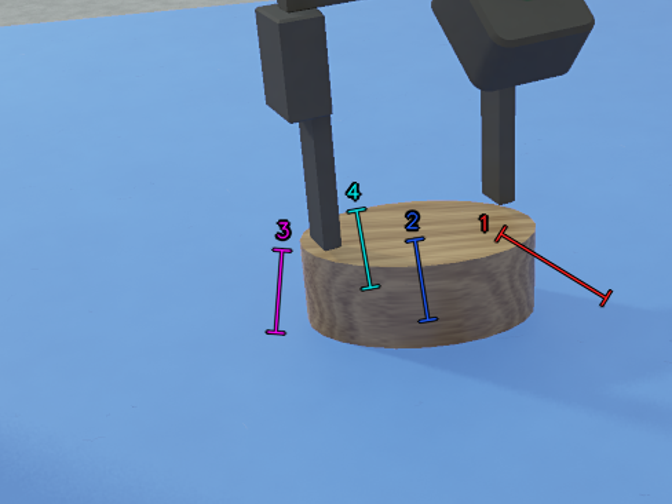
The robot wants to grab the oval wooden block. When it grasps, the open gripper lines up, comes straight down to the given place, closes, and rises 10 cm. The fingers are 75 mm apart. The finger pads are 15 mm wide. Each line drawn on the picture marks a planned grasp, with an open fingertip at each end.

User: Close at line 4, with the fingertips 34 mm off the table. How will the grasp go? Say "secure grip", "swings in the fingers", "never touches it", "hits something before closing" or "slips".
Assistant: secure grip
